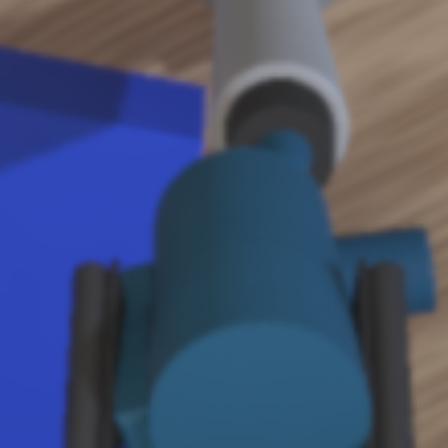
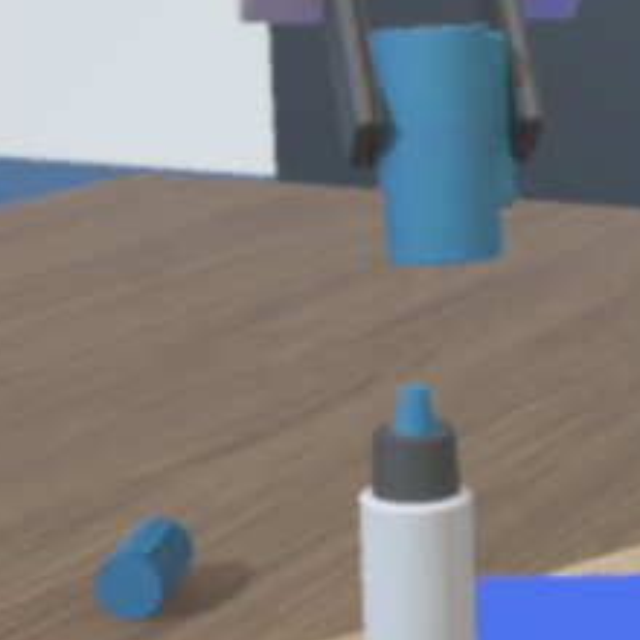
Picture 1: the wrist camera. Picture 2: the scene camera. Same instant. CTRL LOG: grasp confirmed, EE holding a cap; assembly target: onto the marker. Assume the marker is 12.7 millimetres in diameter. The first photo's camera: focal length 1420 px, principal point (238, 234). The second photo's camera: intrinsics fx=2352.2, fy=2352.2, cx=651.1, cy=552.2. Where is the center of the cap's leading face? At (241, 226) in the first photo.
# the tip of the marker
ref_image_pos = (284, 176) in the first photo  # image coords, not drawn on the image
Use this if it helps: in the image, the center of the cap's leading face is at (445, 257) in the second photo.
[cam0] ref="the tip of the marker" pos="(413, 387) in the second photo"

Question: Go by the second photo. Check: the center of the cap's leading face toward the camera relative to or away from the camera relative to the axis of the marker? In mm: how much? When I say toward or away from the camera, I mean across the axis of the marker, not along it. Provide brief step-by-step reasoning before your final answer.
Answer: The second photo: leading end at (445, 257), marker at (413, 387)
The first photo: leading end at (241, 226), marker at (284, 176)
Let g be the gap along the axis, d the offset away from the second photo's camera, and s the offset to the right in the second photo
s ≈ 4.8 mm
In the second photo it looks 17.6 mm out along the axis: 0.97 g + 0.24 d = 17.6
In the first photo it looks 4.1 mm out along the axis: 0.34 g + 0.89 d - 0.3 s = 4.1
Solving: g = 18.3 mm, d = -0.8 mm
Answer: toward, 0.8 mm

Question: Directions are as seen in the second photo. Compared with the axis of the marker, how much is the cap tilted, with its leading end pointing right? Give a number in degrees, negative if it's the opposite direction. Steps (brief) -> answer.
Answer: Leading end at (445, 257)
30 mm back along its center line: (428, 32)
If it were straight, that would be at (439, 33)
The difference has a component of 11.6 px left
At about 7.56 px/mm, that's 11.6 / 7.56 = 1.5 mm
Its back end leans asin(1.5 / 30) = 3° that way, so its leading end points right
Answer: 3

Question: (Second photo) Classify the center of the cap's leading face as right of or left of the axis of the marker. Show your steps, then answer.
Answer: Leading end at (445, 257), marker at (413, 387)
Gap along the axis ≈ 18.3 mm
Pushed straight on, it lands at (448, 388)
Its miss has a component of 35.0 px right
Scale that way ≈ 7.23 px/mm
Offset = 35.0 / 7.23 = 4.8 mm
Answer: right

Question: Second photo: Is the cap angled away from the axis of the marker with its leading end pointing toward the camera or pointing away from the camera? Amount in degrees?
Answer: toward, 4°
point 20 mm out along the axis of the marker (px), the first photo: (292, 252)
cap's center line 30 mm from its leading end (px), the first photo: (259, 414)
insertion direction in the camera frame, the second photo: [0.00, 0.95, 0.31]
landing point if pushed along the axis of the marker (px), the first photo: (240, 160)

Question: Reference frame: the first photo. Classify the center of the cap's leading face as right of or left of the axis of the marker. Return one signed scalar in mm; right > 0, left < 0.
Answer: -4.4

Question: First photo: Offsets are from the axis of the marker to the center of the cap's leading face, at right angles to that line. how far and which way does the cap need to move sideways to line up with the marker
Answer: 4.4 mm right
